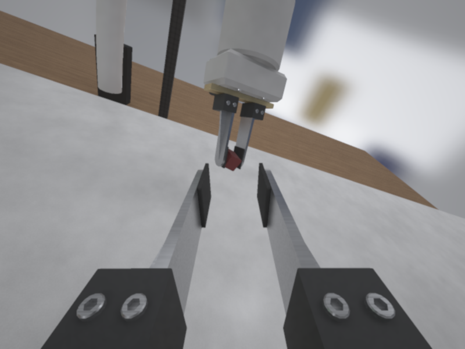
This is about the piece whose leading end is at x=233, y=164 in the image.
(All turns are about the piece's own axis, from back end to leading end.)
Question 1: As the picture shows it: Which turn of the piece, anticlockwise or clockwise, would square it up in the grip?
anticlockwise

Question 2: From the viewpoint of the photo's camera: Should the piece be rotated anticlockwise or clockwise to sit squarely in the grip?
anticlockwise

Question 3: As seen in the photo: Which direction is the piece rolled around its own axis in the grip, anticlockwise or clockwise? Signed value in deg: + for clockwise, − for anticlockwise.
20

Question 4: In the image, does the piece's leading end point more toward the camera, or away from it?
toward
